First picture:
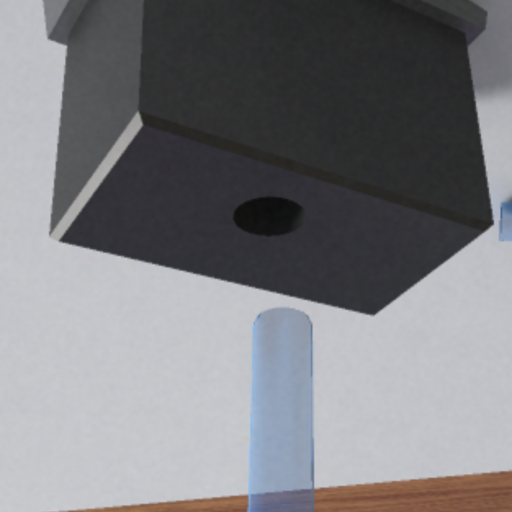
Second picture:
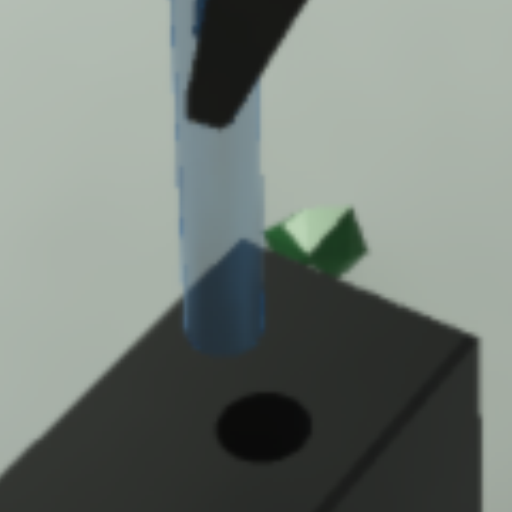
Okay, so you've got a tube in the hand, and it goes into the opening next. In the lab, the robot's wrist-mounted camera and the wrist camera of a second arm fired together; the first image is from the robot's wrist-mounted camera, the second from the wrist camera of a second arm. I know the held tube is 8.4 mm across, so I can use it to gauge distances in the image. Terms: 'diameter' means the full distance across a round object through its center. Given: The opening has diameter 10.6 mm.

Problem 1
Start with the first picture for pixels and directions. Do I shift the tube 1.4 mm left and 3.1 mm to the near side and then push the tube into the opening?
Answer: Not yet. Swing the tube's back end 2 deg right and 3 deg to the far side, pivoting on its tip. Then make that move, and guide it straight in.

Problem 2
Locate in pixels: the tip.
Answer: (282, 320)

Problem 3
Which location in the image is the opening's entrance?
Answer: (269, 217)

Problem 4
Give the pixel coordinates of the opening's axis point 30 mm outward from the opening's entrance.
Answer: (274, 406)

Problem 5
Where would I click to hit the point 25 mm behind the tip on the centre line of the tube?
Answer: (281, 488)

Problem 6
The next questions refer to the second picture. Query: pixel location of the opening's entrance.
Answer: (263, 427)

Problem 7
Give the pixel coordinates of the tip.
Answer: (224, 332)

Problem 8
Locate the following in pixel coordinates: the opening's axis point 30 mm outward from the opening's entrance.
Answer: (245, 221)

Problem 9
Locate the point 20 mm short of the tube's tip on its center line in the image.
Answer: (219, 183)

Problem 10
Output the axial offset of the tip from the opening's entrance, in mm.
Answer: 15.6 mm

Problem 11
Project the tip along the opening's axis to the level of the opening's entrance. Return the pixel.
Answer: (234, 436)

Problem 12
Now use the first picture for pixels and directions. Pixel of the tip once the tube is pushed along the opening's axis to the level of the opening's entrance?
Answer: (279, 227)

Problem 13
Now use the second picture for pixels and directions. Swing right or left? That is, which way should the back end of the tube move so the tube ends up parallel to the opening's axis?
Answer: left

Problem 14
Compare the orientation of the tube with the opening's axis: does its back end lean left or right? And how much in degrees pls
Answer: right, 3 deg
